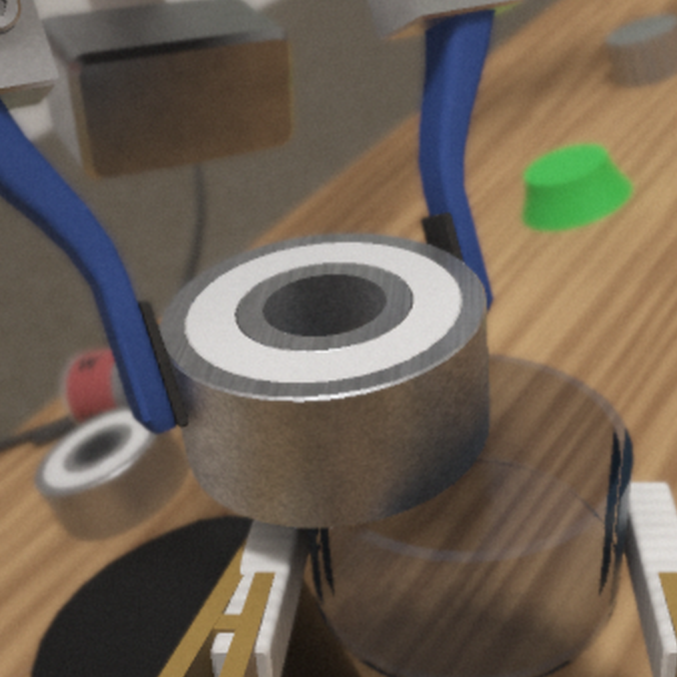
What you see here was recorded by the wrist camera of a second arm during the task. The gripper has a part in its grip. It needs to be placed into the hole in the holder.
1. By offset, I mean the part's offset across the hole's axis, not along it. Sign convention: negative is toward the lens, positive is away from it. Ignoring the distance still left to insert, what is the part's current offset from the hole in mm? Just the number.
3
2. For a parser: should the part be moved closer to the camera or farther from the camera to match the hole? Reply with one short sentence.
It should be moved closer to the camera.
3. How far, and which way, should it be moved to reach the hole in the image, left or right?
17 mm right
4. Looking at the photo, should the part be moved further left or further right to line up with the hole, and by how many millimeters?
Further right, 17 mm
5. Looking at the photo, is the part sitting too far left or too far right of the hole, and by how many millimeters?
Too far left, 17 mm
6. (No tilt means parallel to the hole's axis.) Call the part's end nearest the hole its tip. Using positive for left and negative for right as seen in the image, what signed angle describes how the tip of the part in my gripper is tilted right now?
-2°
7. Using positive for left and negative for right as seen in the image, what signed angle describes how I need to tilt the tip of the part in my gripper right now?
2°
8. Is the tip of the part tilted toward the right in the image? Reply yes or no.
yes
